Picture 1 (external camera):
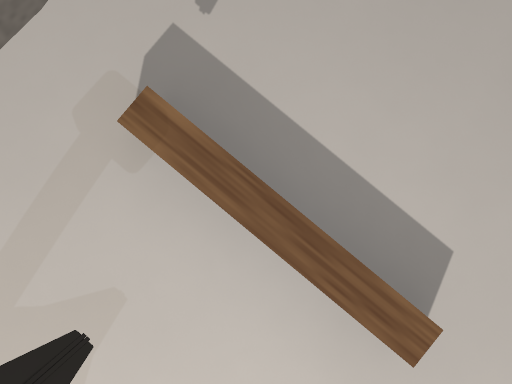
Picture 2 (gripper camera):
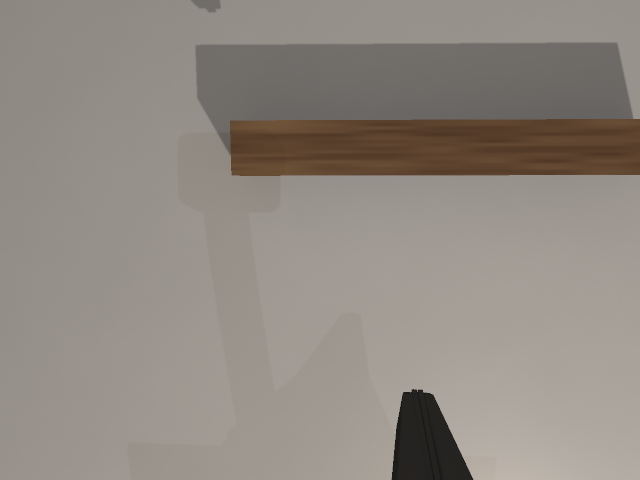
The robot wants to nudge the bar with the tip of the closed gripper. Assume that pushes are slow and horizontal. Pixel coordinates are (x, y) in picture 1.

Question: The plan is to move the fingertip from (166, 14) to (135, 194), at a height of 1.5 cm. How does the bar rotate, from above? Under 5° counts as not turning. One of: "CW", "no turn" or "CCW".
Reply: CCW
